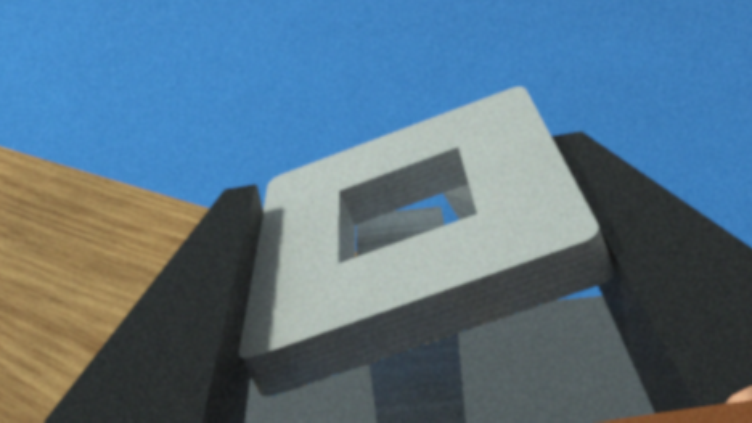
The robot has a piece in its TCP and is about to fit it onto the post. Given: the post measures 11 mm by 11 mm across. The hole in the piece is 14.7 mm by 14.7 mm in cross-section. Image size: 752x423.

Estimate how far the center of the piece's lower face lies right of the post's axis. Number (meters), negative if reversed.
0.0020
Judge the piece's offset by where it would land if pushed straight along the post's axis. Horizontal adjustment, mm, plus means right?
-2.0 mm
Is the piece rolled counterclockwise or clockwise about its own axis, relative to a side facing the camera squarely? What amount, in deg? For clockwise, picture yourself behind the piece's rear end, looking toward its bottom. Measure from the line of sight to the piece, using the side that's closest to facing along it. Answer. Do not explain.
8° clockwise
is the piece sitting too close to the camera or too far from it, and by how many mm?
too close to the camera, 10.8 mm
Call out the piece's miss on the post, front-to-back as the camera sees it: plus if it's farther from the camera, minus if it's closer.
-10.8 mm
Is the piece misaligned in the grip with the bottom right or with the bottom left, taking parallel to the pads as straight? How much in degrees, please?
12° right
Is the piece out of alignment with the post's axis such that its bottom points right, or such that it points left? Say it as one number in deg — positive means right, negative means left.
16
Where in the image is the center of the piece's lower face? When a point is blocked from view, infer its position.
(418, 238)
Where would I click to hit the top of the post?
(400, 234)
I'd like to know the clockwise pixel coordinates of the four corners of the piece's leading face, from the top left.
(284, 210), (535, 117), (620, 280), (258, 404)
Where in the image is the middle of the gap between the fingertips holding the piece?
(405, 184)
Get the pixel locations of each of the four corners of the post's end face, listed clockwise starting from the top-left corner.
(355, 214), (440, 206), (451, 255), (356, 264)
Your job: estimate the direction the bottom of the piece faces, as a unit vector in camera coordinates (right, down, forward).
[0.38, 0.88, 0.27]
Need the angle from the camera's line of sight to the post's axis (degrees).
58
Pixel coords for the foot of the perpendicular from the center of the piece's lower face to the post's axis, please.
(395, 189)
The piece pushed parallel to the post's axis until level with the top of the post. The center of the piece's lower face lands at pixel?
(423, 286)
